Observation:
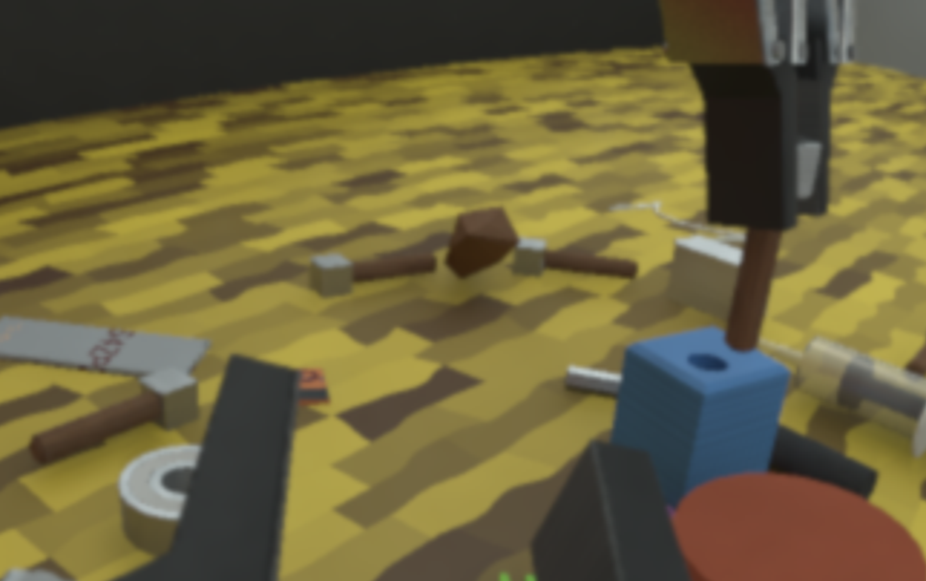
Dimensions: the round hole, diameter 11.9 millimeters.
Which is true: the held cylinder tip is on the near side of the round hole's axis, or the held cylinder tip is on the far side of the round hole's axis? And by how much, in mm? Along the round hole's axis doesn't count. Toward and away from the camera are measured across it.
5.8 mm to the near side
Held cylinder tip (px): (739, 347)
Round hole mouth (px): (707, 362)
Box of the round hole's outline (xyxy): [686, 353, 728, 371]
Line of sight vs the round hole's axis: 67 degrees
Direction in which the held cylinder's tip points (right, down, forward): [-0.09, 0.88, 0.46]
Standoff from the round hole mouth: 8.5 mm
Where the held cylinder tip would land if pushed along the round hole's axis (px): (733, 376)
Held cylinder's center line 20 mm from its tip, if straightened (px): (753, 277)
